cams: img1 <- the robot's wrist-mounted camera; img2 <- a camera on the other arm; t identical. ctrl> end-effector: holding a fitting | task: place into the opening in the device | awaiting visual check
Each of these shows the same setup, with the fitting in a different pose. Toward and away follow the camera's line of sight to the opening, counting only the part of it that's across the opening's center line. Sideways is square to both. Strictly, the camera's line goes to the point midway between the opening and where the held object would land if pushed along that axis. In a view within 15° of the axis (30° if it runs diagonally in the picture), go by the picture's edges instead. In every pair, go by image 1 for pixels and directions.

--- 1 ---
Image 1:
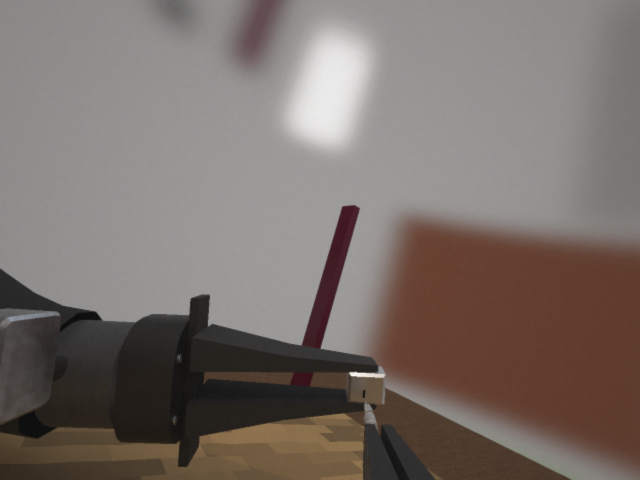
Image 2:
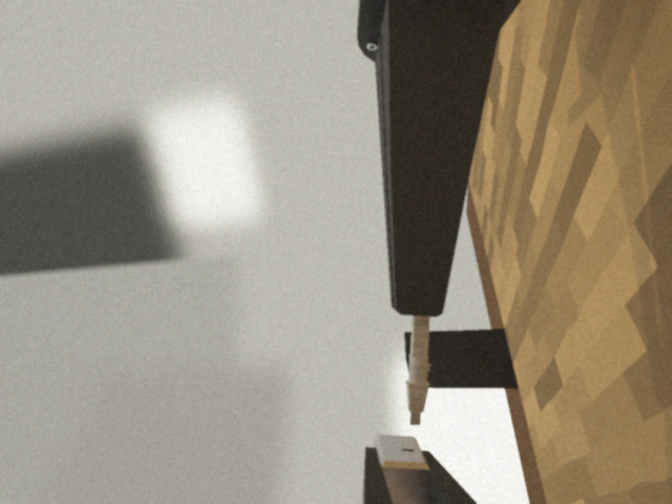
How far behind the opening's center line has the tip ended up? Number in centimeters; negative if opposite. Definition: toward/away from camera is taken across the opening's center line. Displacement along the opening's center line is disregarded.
0.21

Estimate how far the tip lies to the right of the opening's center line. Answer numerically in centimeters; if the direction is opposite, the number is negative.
-0.08

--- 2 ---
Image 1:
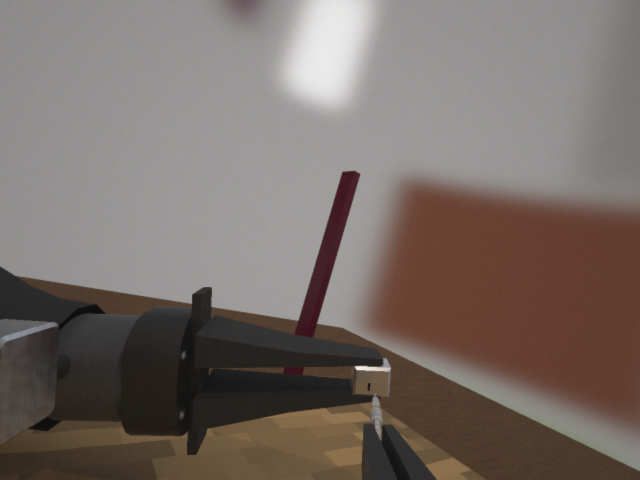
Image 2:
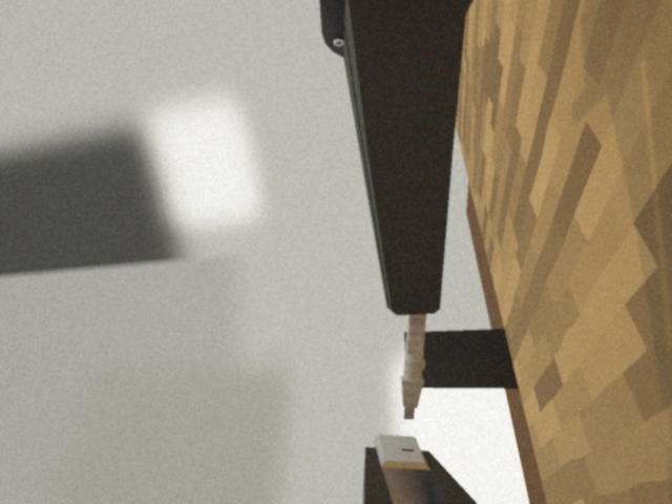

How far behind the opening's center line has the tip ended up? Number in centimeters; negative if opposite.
0.06

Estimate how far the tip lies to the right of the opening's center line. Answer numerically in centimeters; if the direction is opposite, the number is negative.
0.15

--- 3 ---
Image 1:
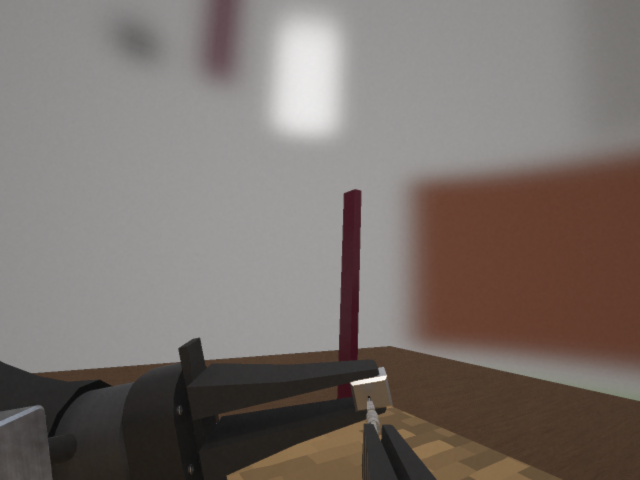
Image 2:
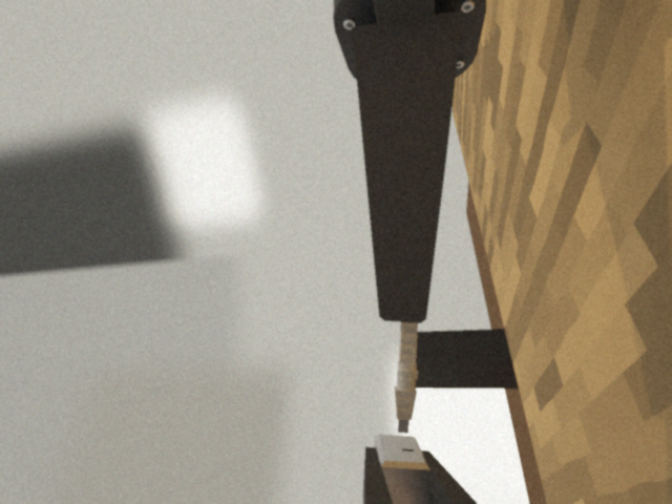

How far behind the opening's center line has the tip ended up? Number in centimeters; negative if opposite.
-0.23

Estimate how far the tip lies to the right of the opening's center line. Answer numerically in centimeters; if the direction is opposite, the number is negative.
-0.01

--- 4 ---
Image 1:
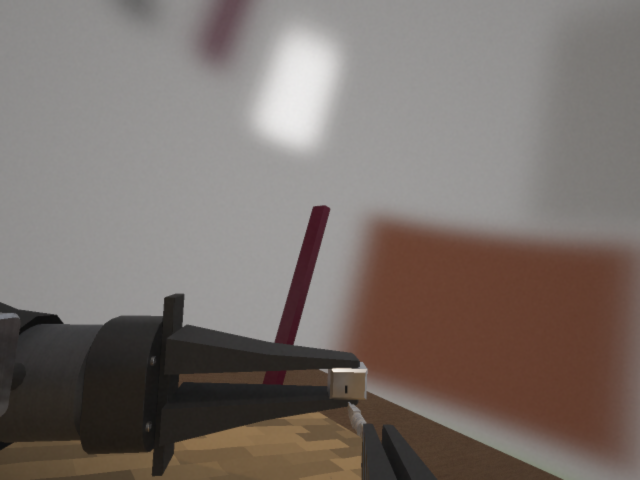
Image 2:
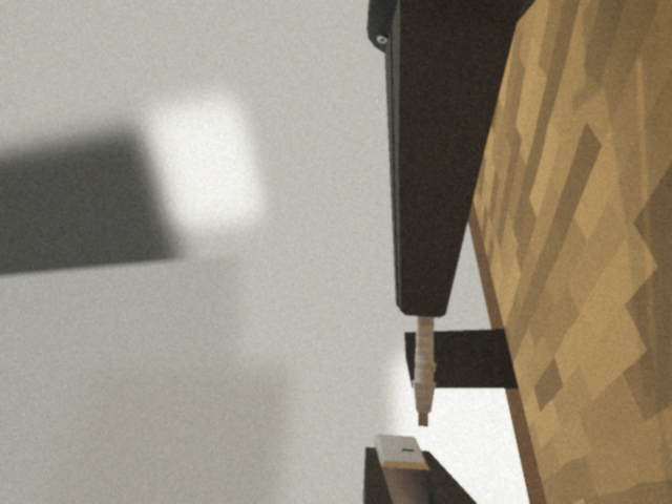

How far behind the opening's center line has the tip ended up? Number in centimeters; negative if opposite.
0.50

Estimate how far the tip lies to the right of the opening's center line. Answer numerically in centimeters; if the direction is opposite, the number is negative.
-0.22

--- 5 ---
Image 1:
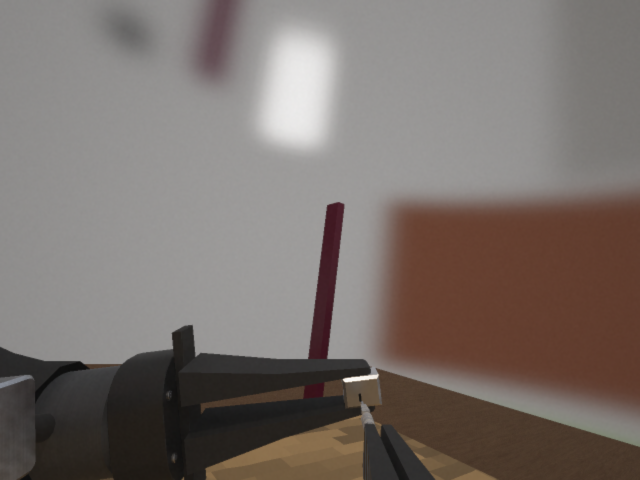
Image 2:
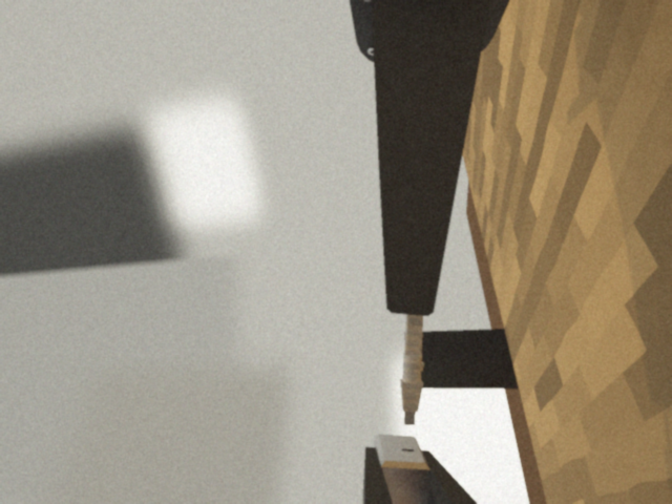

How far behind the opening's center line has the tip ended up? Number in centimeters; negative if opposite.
0.00

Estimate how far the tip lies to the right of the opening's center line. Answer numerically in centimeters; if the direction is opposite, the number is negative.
0.00

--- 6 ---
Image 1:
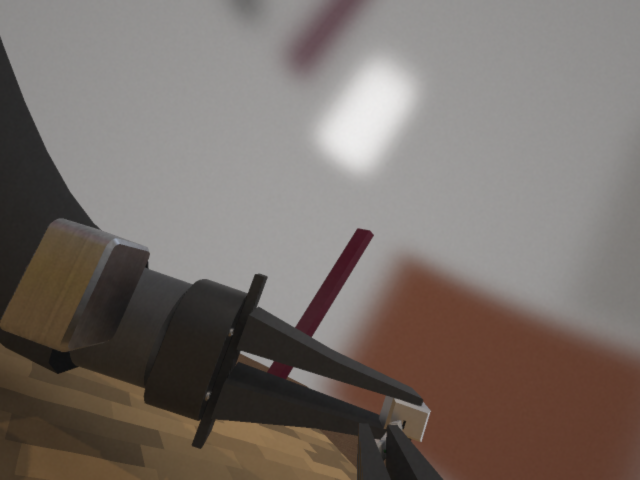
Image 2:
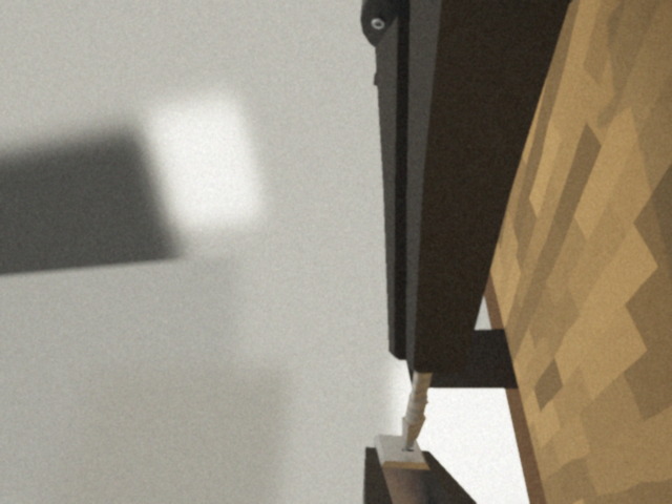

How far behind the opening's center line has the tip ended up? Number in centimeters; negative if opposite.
-0.22

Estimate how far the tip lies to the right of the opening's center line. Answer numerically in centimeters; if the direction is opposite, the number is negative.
-0.11
